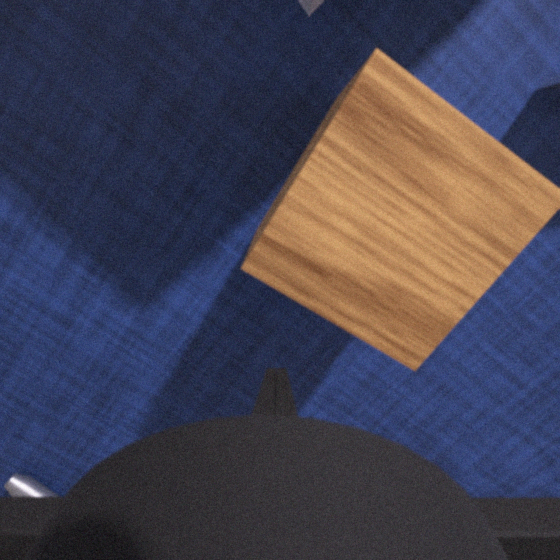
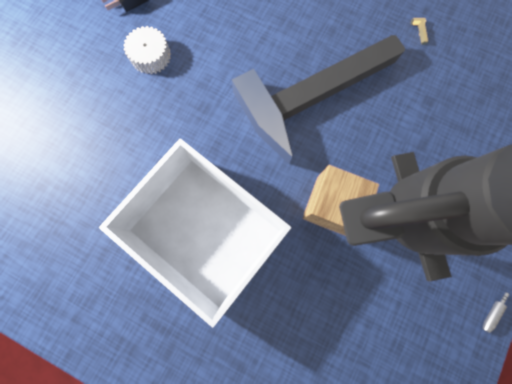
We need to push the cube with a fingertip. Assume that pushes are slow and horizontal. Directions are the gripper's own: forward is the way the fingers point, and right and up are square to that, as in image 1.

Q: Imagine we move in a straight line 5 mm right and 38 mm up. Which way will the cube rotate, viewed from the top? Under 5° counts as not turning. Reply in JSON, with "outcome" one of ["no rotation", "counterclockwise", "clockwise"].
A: {"outcome": "clockwise"}
